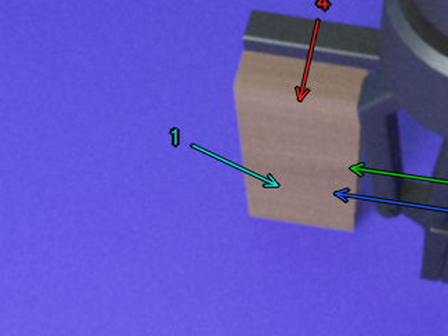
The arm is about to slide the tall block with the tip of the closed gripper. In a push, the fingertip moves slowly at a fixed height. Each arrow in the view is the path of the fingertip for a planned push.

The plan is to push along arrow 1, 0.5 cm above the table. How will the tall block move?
It slides along with almost no turn.
